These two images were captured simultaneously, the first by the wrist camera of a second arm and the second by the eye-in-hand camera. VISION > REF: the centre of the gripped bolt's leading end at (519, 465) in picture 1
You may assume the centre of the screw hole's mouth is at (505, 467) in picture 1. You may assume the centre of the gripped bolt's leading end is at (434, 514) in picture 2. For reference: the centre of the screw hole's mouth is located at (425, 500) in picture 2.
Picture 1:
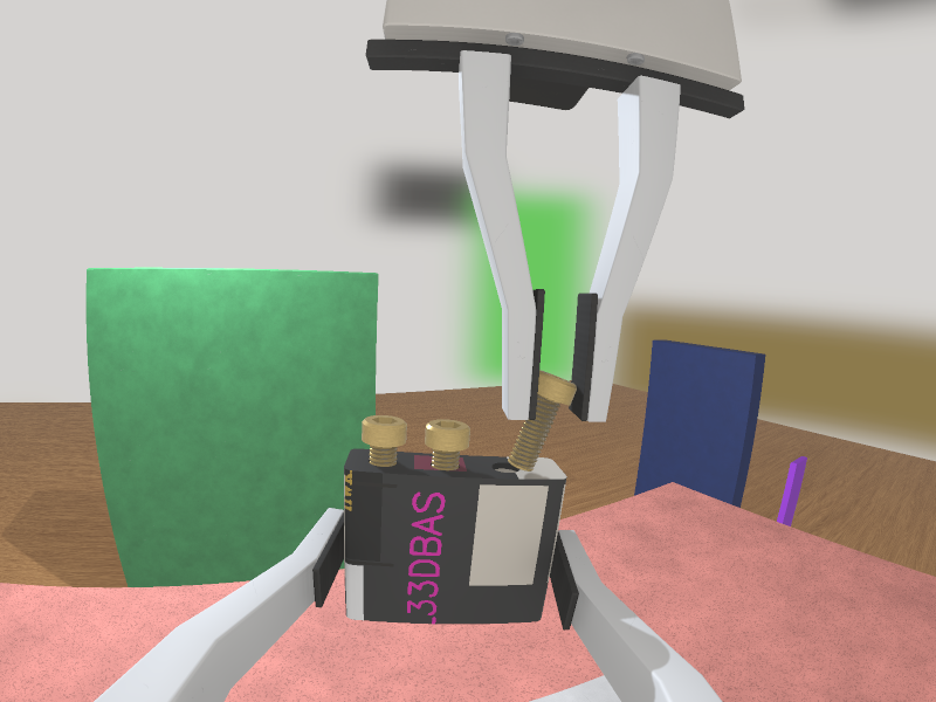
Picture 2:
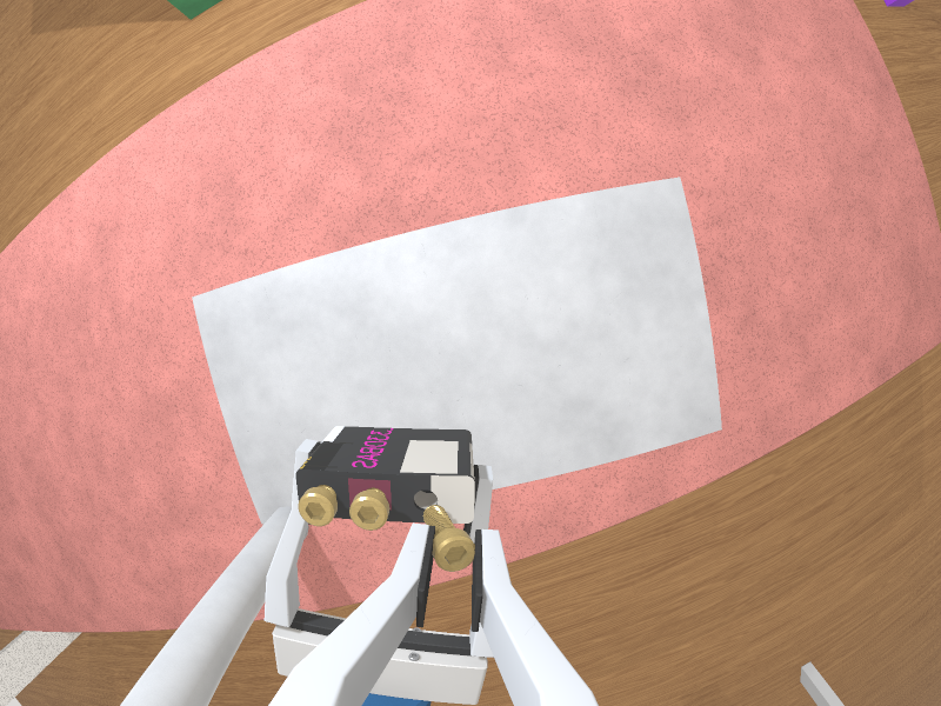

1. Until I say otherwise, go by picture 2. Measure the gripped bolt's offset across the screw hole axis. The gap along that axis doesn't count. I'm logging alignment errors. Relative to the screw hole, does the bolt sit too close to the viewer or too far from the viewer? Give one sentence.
It sits too far from the viewer.
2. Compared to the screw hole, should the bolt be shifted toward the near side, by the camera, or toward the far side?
Toward the near side, 4 mm.
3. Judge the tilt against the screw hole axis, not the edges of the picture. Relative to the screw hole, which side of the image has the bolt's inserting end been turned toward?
Left
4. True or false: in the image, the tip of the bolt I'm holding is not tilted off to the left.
False
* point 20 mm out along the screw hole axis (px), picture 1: (513, 400)
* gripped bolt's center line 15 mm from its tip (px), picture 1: (540, 416)
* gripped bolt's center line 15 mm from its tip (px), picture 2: (445, 536)
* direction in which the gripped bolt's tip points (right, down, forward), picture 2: [-0.31, -0.11, 0.94]
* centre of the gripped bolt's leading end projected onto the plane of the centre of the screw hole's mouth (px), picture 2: (434, 511)
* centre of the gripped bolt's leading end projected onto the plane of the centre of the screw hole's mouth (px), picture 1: (519, 472)
